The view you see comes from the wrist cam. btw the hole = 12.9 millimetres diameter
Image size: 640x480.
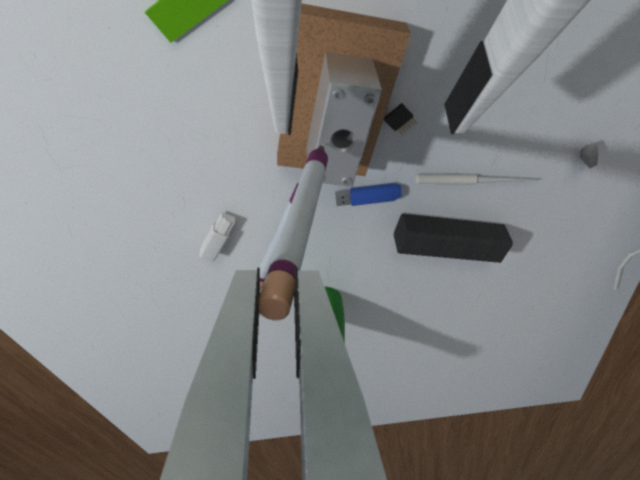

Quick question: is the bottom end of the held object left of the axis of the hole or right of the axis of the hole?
Left
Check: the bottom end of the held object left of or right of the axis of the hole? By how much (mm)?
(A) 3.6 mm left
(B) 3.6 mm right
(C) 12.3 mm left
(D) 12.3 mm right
C
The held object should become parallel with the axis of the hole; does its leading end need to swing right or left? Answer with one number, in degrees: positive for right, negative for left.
-7.6
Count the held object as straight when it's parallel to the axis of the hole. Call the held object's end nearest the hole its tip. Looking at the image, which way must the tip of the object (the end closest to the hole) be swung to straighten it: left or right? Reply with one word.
left
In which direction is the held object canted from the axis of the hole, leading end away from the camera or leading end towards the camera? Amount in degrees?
Away, 14.3°
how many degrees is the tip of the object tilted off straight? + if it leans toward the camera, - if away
-14.3°
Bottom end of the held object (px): [322, 144]
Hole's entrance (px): [343, 140]
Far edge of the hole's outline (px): [344, 149]
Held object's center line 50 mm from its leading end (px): [311, 180]
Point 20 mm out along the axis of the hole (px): [346, 160]
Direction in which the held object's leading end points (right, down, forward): [0.11, -0.54, 0.83]
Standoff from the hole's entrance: 2.0 mm
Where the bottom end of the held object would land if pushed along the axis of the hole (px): [322, 142]
